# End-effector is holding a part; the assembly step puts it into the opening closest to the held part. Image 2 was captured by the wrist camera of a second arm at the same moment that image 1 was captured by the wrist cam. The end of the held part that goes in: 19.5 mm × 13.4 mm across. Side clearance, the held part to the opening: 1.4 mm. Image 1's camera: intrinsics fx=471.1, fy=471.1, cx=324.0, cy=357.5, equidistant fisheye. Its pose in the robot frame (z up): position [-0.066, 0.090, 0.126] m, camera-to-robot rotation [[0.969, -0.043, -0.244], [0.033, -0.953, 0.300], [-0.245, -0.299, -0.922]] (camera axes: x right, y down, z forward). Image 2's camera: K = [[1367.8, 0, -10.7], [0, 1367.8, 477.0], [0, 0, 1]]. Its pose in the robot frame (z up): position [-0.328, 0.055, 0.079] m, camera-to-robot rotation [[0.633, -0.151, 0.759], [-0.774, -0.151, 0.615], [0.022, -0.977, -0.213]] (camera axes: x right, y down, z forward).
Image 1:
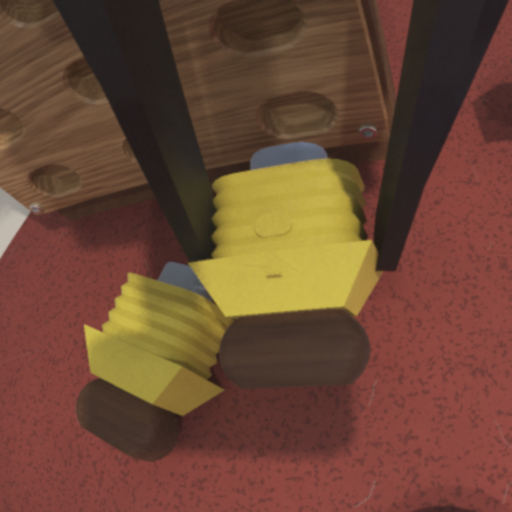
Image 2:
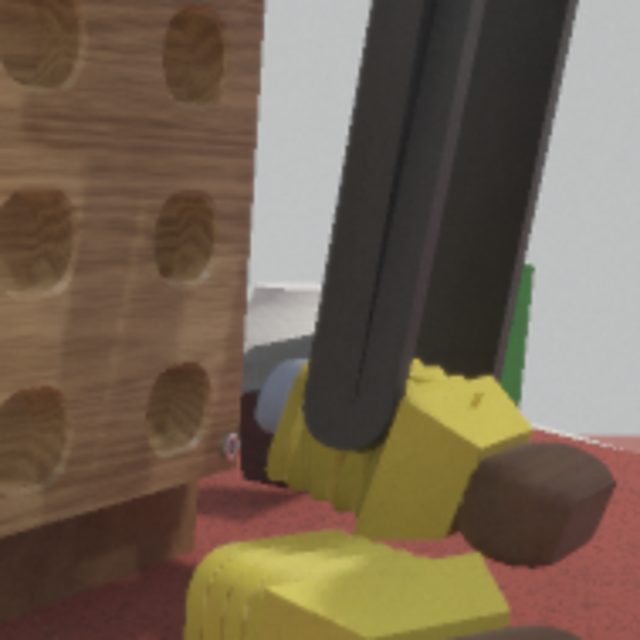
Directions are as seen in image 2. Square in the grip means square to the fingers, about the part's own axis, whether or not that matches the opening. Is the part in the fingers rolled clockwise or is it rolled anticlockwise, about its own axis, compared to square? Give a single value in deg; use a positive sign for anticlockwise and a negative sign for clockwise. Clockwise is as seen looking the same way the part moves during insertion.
14

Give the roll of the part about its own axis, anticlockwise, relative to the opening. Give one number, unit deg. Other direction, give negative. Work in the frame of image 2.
-1

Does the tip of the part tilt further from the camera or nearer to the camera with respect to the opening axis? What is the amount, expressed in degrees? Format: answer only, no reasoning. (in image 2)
3° nearer

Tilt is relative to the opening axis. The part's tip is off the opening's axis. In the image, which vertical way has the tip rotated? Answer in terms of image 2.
Up

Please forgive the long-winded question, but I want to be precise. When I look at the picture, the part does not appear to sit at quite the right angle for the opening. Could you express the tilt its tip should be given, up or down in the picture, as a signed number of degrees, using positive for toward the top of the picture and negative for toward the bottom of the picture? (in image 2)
-15°
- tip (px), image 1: (288, 156)
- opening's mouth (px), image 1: (296, 116)
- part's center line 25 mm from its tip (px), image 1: (291, 249)
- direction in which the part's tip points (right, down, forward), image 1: [-0.04, -1.00, 0.05]
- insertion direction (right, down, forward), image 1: [0.03, -0.95, 0.30]
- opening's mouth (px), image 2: (179, 409)
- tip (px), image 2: (282, 392)
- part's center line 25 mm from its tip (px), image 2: (405, 445)
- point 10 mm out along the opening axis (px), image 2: (224, 415)
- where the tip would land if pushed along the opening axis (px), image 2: (184, 380)
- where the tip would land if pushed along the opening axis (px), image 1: (294, 101)

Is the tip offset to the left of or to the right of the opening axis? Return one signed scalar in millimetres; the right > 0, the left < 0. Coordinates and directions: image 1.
-1.1

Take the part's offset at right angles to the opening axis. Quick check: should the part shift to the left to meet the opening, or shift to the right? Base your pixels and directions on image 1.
It should shift to the right.
